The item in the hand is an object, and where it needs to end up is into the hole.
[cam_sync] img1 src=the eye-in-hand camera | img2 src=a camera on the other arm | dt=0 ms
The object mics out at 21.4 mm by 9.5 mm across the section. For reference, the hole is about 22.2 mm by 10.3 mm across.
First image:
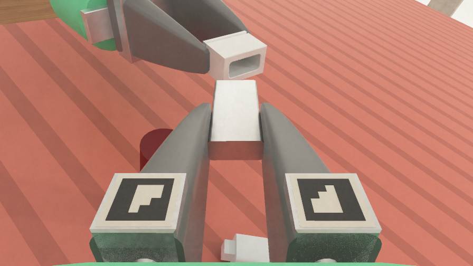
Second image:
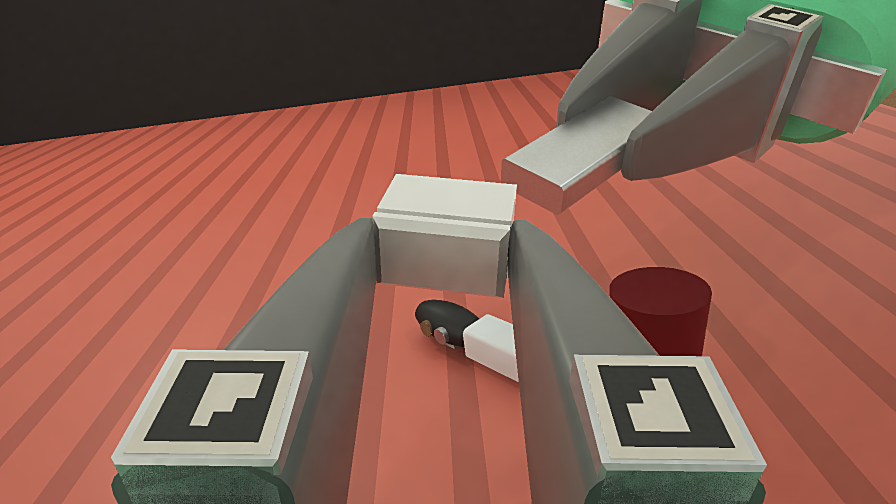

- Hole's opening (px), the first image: x=245, y=66
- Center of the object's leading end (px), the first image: x=235, y=88
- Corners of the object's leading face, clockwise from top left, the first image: x=214, y=80, x=256, y=80, x=256, y=96, x=215, y=96
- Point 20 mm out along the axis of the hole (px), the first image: x=267, y=83
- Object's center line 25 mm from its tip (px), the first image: x=235, y=114
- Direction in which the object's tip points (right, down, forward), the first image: [0.00, -0.58, 0.81]
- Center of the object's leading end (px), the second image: x=530, y=186
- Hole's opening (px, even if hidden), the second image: x=455, y=210
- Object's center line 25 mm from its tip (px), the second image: x=584, y=151
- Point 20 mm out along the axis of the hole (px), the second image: x=466, y=177
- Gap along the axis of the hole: 16.4 mm
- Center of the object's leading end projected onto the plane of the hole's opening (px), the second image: x=527, y=215
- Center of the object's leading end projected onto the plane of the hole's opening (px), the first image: x=218, y=73
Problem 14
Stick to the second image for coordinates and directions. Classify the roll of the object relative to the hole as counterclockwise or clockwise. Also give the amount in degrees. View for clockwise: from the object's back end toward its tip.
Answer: Counterclockwise, 2°
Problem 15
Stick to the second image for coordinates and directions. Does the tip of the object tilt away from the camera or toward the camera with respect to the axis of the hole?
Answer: Away
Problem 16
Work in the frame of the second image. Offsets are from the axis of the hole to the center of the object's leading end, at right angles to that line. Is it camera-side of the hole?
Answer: Yes.
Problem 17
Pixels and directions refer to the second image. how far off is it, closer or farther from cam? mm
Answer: closer, 3.1 mm
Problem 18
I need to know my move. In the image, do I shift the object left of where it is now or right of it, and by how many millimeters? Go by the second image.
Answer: Left of it, 18.1 mm
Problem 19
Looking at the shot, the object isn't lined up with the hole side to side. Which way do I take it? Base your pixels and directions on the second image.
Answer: Left
